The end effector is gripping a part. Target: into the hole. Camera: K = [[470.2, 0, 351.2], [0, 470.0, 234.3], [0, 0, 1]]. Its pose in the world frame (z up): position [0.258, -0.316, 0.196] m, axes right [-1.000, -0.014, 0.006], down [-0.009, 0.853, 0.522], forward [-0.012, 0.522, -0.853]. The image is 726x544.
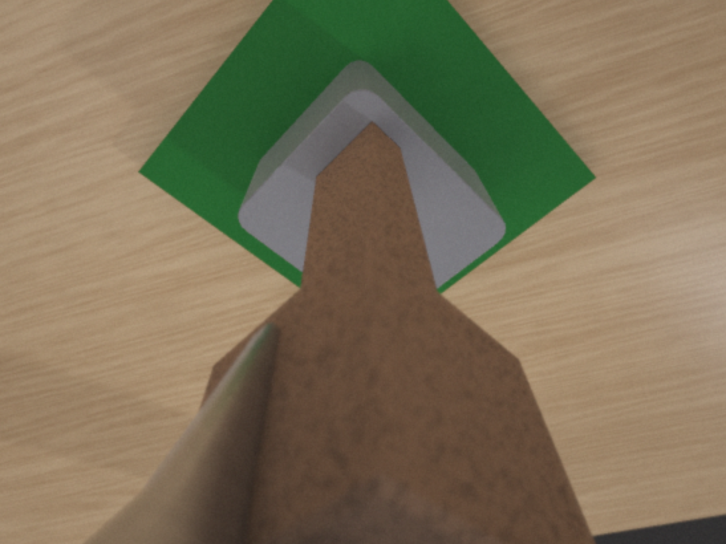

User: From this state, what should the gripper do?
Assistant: It's lined up and straight, so slide it straight in.

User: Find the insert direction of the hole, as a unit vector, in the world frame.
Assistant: [0.00, 0.00, -1.00]

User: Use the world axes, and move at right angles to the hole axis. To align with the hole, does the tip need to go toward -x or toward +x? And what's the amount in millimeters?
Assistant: 0.0 mm
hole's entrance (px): (357, 162)
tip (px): (357, 163)
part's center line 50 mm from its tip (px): (361, 245)
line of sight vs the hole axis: 23°
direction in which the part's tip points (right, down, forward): [-0.01, -0.52, 0.85]
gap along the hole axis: 0.2 mm
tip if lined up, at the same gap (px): (357, 163)
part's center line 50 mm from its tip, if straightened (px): (361, 245)
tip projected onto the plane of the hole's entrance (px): (357, 162)
